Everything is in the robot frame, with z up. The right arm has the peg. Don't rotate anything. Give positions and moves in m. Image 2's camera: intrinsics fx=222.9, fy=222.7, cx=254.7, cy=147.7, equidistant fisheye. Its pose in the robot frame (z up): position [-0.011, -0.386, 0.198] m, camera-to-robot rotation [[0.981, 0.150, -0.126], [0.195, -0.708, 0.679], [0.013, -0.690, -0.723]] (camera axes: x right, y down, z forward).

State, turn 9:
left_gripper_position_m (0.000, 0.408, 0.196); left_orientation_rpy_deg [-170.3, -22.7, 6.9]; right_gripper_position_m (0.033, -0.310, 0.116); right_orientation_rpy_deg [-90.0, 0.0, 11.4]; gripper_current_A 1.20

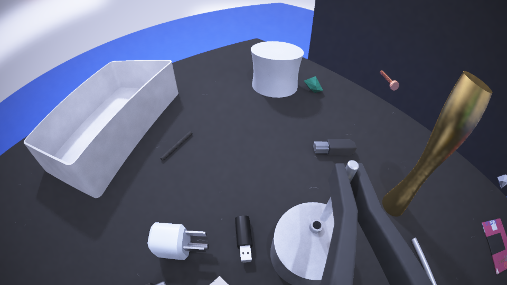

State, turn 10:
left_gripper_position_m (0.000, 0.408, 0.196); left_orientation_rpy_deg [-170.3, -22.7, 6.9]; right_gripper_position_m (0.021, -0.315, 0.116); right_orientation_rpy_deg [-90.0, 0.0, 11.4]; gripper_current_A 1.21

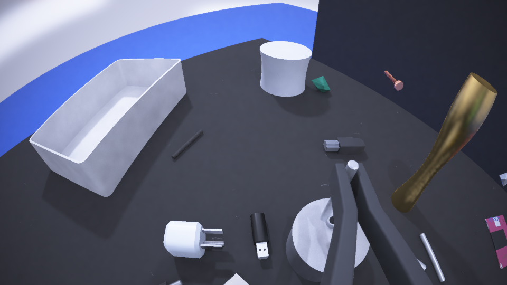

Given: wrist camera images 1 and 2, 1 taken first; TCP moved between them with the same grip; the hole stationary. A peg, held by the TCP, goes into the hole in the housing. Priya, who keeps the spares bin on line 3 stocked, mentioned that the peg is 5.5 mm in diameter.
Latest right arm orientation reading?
[-90.0, 0.0, 11.4]
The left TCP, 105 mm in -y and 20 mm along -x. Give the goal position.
(-0.020, 0.303, 0.196)
